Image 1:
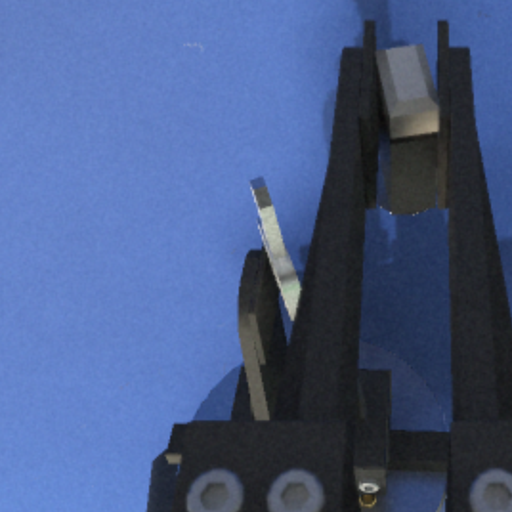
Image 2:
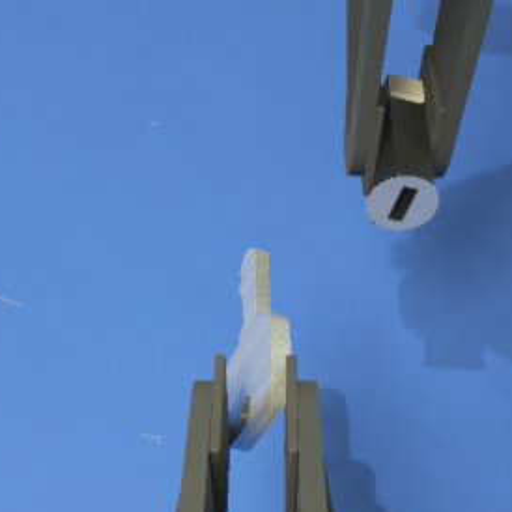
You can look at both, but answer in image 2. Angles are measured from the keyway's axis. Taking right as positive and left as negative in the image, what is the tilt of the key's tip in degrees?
-3°

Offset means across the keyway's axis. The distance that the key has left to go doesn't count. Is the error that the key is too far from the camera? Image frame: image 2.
Yes

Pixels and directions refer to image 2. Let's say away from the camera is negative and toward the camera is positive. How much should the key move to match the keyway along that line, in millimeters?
+2 mm

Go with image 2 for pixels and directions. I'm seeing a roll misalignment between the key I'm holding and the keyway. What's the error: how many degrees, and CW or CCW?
12° CW

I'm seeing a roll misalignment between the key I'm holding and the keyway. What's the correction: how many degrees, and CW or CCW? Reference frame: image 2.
12° CCW

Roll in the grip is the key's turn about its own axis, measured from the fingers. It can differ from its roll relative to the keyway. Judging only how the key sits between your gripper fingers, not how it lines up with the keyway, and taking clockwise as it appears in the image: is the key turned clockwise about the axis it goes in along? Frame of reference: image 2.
Yes

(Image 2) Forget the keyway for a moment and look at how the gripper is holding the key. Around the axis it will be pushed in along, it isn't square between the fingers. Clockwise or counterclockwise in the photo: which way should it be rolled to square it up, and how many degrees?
counterclockwise, 25 degrees

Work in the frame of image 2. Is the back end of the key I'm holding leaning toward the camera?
Yes.

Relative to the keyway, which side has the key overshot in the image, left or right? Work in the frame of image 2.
Left

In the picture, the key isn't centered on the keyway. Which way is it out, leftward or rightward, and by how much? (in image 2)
Leftward, 30 mm
